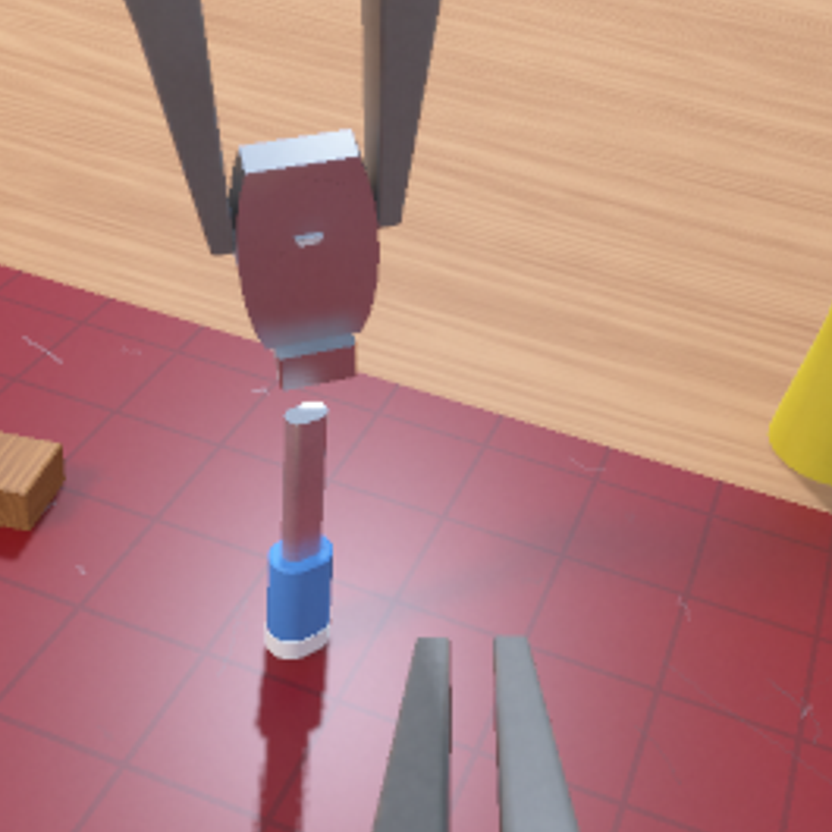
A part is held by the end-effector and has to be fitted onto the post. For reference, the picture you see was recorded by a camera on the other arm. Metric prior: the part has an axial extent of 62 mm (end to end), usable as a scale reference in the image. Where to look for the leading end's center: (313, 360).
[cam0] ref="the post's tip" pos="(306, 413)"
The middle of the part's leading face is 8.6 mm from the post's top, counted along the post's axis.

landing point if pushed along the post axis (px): (312, 394)
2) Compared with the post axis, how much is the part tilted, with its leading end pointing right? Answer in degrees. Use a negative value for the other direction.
+3.5
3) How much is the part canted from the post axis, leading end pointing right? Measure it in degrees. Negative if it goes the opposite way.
+3.5
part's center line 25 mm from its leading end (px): (308, 287)
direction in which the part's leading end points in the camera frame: [-0.07, 0.59, 0.80]
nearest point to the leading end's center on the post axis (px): (307, 378)
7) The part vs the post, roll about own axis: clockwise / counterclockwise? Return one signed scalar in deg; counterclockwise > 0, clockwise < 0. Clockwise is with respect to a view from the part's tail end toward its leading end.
-20.3
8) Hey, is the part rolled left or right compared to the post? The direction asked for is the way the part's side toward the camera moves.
left
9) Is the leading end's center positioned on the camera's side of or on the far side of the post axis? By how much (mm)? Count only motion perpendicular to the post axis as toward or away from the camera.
6.2 mm to the far side
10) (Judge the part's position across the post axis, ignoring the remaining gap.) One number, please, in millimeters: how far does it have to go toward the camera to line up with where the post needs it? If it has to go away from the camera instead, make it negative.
+6.2 mm
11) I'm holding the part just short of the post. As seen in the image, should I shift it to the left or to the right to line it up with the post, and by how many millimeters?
To the left, 1.1 mm
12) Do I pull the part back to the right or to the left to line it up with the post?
left
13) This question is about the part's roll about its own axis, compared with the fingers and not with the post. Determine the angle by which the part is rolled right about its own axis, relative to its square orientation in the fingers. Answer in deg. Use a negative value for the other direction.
0.0
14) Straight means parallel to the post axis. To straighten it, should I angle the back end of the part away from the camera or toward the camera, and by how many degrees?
Away from the camera, 20.9 degrees
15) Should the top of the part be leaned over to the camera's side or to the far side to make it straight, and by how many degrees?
To the far side, 20.9 degrees.
